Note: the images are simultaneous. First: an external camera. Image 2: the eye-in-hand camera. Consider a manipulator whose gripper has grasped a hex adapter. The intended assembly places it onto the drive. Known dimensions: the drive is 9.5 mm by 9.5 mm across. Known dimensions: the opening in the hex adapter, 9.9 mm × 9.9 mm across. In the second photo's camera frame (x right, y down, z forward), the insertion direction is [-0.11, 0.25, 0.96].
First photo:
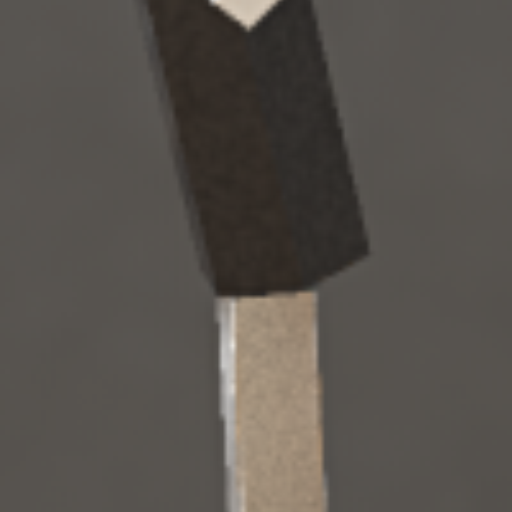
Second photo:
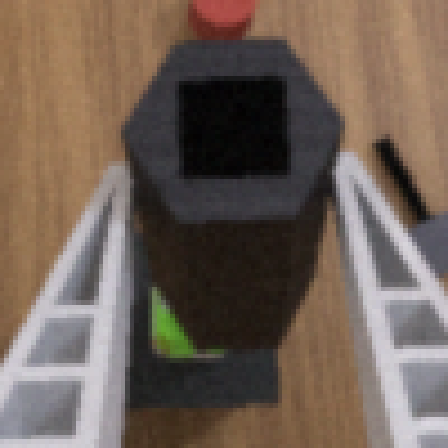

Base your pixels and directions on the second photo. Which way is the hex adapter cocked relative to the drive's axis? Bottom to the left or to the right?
right
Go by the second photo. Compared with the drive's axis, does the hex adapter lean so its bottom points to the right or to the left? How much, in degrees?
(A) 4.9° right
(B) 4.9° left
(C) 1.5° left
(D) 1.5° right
A
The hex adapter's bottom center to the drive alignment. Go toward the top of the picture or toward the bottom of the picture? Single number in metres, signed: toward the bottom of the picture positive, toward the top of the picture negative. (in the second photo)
-0.0024
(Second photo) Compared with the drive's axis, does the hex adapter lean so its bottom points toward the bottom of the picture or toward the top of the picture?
down
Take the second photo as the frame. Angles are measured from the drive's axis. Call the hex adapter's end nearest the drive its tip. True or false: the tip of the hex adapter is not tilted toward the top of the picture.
True
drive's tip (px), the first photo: [265, 285]
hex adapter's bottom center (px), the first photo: [285, 264]
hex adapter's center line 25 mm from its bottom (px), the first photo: [235, 52]
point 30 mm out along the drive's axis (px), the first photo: [251, 16]
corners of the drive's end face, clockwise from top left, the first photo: [215, 279], [300, 271], [315, 291], [229, 299]
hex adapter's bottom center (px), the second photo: [234, 282]
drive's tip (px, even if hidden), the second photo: [228, 264]
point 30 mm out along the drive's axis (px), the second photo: [252, 231]
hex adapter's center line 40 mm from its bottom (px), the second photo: [233, 163]
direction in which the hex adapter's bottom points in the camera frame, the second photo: [-0.02, 0.43, 0.90]
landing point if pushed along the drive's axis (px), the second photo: [232, 284]
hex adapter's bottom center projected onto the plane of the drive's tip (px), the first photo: [286, 282]
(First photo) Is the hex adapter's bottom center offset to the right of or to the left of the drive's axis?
right
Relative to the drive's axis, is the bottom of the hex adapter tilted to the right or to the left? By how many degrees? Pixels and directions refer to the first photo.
right, 9.9°
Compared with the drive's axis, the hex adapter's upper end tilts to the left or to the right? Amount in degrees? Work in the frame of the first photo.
left, 9.9°
